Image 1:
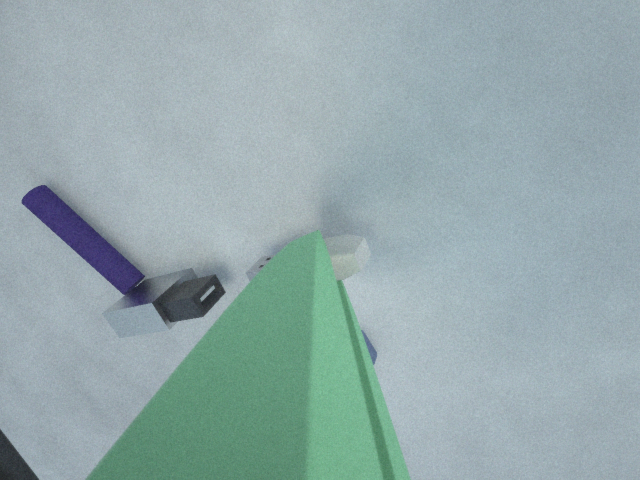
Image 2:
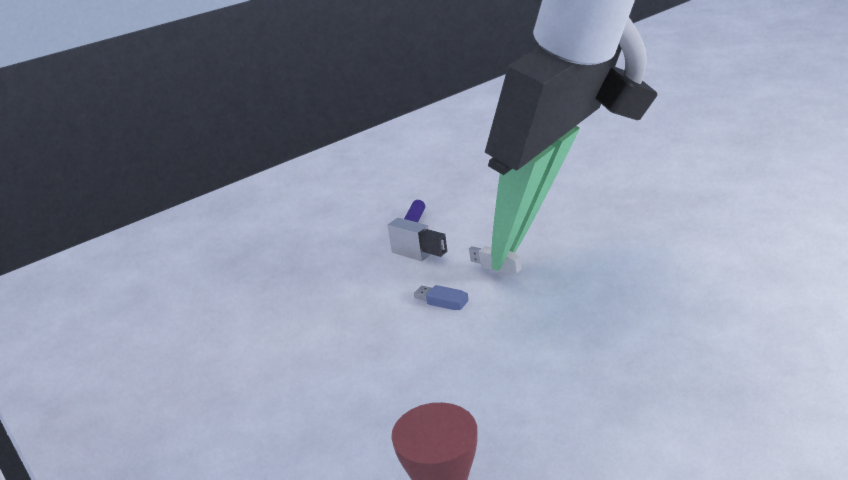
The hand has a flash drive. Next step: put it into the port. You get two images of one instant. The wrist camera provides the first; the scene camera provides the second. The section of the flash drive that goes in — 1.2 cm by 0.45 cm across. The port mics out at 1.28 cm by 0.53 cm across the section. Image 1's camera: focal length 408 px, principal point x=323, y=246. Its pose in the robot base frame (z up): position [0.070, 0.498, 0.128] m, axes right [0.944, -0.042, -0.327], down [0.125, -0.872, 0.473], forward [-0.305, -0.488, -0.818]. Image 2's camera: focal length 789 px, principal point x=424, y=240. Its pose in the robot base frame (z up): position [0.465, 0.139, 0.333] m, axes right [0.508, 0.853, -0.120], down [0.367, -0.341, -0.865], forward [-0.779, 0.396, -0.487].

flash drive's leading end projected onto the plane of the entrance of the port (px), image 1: x=210, y=279
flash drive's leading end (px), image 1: x=255, y=269
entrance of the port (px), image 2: x=443, y=245
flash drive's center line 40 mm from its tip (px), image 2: x=512, y=263
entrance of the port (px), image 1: x=210, y=294
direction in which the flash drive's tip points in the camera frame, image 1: [-0.85, 0.14, 0.50]

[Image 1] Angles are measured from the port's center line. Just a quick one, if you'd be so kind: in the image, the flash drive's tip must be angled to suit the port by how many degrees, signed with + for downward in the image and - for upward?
+4°

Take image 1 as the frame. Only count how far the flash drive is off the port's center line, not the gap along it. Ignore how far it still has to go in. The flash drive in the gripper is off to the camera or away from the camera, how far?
Away from the camera, 1.7 mm.

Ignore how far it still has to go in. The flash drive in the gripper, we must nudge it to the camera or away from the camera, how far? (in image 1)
To the camera, 1.7 mm.
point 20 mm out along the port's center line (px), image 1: x=248, y=286
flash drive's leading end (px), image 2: x=471, y=253

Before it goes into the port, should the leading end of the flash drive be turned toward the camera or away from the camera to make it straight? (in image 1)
toward

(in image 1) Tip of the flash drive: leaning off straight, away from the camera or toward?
Away

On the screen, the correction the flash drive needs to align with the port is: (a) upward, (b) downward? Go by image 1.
(b) downward
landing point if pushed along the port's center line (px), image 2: x=447, y=247
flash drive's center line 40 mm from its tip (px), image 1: x=348, y=256

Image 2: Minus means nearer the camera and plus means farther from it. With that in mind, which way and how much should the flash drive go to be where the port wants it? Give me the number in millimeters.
-6.2 mm

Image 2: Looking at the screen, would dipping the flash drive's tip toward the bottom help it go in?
No

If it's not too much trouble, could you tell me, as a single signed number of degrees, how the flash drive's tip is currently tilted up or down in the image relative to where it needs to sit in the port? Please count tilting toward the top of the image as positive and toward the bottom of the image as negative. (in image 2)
-2°
